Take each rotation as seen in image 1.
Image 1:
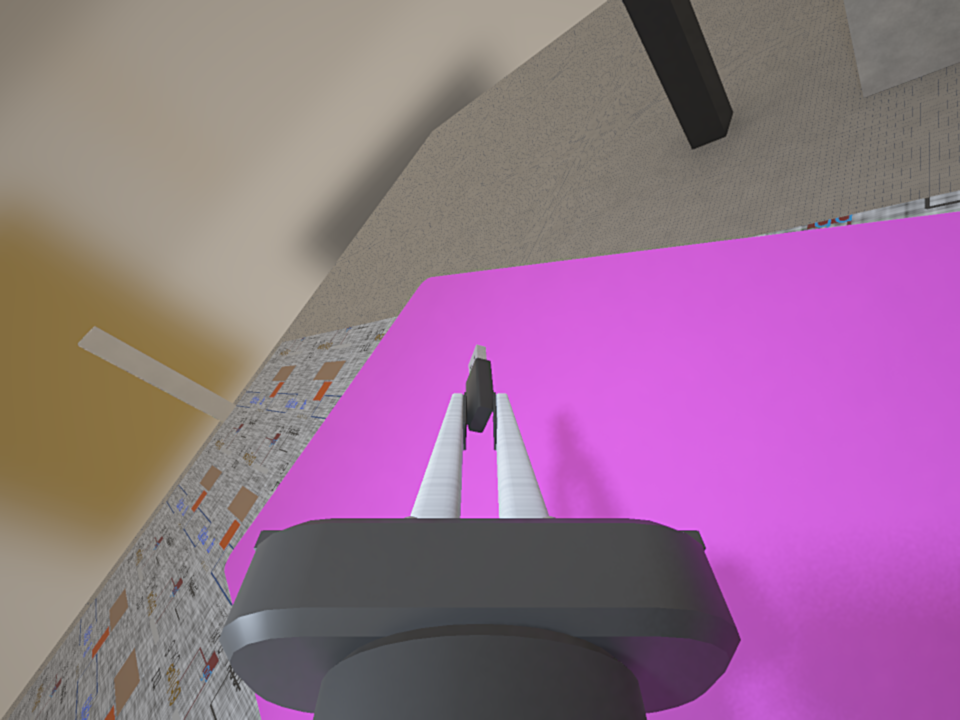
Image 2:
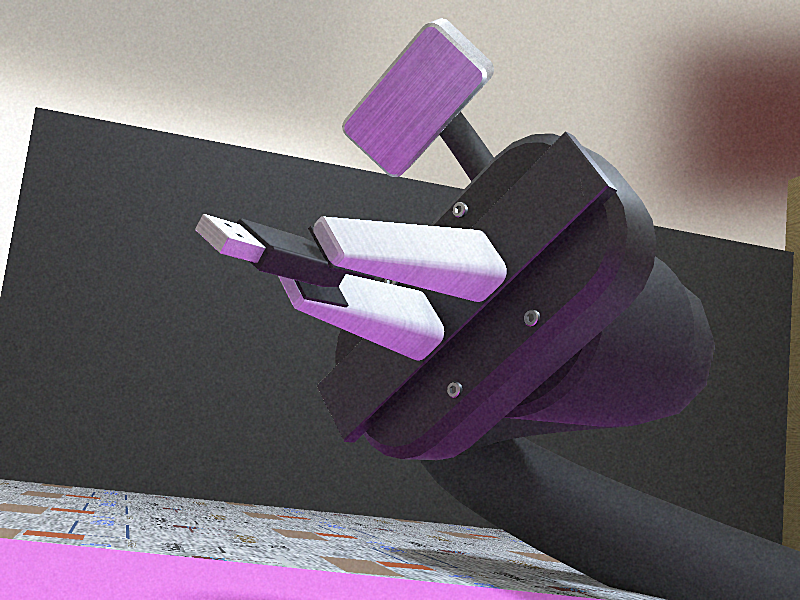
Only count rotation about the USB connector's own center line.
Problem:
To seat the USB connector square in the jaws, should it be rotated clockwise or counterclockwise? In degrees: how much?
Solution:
18 degrees counterclockwise

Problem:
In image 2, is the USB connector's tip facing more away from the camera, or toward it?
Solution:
toward

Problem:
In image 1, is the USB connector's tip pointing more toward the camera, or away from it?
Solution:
away
